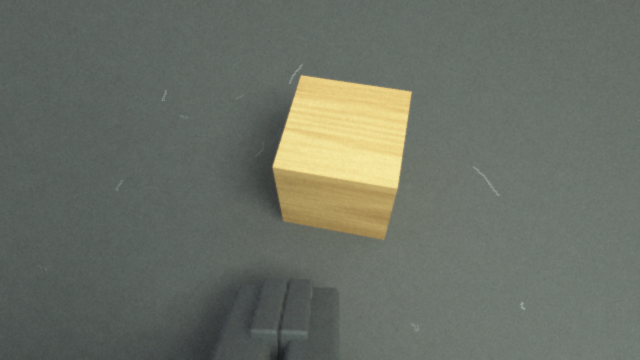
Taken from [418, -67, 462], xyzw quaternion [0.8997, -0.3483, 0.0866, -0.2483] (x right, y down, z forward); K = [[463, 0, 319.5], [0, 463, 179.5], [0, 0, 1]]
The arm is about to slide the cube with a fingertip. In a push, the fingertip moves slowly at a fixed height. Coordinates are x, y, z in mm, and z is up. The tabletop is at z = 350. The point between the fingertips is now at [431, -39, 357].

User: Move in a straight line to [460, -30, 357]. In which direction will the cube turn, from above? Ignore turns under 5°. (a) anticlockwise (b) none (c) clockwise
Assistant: a

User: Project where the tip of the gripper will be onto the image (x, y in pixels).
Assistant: [350, 202]

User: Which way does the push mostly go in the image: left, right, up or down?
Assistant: up

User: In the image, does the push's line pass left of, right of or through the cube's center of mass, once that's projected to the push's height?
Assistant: Right of it
